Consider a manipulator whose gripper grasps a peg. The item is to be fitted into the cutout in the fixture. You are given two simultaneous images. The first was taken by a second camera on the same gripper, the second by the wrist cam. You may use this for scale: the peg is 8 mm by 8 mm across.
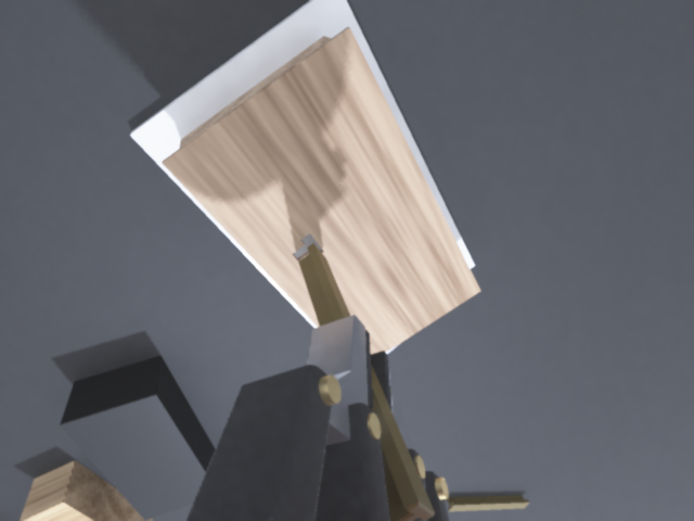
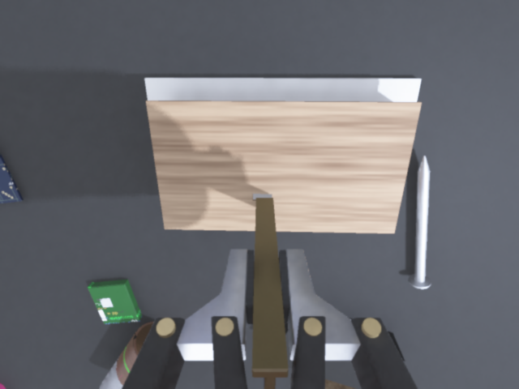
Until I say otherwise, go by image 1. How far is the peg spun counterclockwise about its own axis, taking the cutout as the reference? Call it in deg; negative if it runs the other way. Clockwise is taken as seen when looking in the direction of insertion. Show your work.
Across its tip, its midline runs from [301, 262] to [318, 250]
Matched to the cutout, that would run from [301, 262] to [318, 250]
So it's rolled about 0°
=> 0
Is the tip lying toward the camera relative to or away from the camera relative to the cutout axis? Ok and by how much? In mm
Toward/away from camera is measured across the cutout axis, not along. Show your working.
Image 1: tip at [310, 256], cutout at [306, 250]
Image 2: tip at [264, 205], cutout at [262, 202]
Let g be the gap along the axis, d the offset away from image 1's camera, and s the offset to the right in image 1
s ≈ 0.4 mm
In image 1 it looks 2.4 mm out along the axis: 0.53 g + 0.85 d = 2.4
In image 2 it looks 1.1 mm across the axis (right is positive): 0.98 d + 0.21 s = 1.1
Solving: g = 2.9 mm, d = 1.0 mm
=> Away, 1.0 mm
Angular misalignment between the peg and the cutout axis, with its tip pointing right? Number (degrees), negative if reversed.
1
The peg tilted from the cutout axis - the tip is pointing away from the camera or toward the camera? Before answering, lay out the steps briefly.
Tip at [310, 256]
50 mm back along its center line: [352, 369]
If it were straight, that would be at [352, 363]
The difference has a component of 5.6 px away from the camera
At about 2.81 px/mm, that's 5.6 / 2.81 = 2.0 mm
Its rear end leans asin(2.0 / 50) = 2° that way, so its tip points toward the camera
=> Toward
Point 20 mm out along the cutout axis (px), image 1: [319, 283]
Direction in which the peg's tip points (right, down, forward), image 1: [-0.27, -0.55, 0.79]
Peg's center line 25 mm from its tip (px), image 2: [265, 234]
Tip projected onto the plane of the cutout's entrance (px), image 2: [264, 202]
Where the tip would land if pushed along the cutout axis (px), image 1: [308, 252]
